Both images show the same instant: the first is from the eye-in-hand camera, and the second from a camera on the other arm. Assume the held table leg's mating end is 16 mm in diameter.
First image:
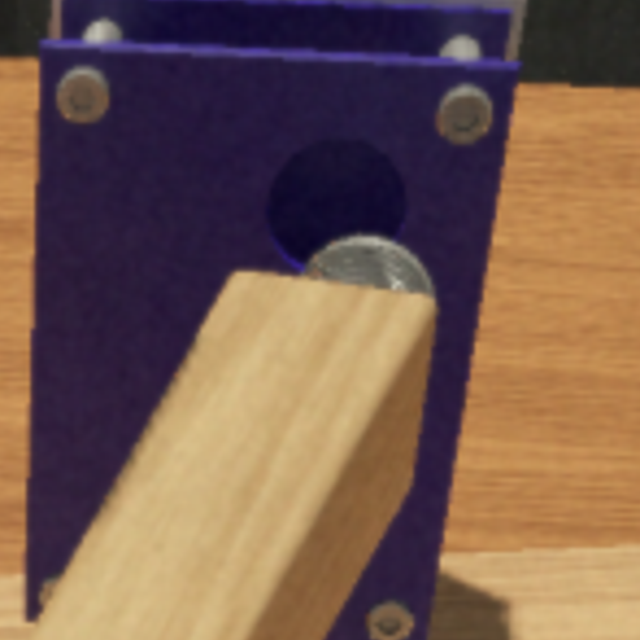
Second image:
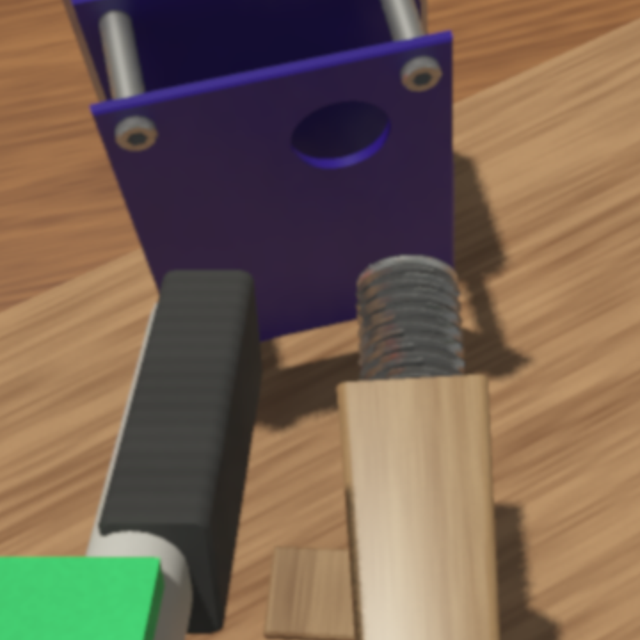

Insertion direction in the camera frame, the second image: [-0.24, -0.85, 0.46]
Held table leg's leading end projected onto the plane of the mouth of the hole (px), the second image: [364, 131]
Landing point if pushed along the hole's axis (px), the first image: [368, 213]
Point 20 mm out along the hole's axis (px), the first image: [332, 269]
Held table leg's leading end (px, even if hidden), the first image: [365, 305]
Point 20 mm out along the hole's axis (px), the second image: [368, 235]
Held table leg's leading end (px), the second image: [407, 281]
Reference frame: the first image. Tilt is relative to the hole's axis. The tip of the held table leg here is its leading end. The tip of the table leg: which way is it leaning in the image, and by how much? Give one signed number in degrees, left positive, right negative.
-11°
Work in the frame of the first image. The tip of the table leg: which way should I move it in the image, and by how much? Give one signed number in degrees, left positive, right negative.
11°
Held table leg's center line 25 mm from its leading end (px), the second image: [415, 429]
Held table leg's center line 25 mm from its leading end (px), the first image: [314, 395]
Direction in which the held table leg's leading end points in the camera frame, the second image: [-0.05, -0.88, 0.46]
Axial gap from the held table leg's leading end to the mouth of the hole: 30 mm
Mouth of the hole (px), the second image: [340, 135]
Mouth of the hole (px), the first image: [335, 209]
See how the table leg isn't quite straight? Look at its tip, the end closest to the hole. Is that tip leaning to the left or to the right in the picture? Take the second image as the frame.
Right
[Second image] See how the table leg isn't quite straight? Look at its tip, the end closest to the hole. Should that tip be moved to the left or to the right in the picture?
Left
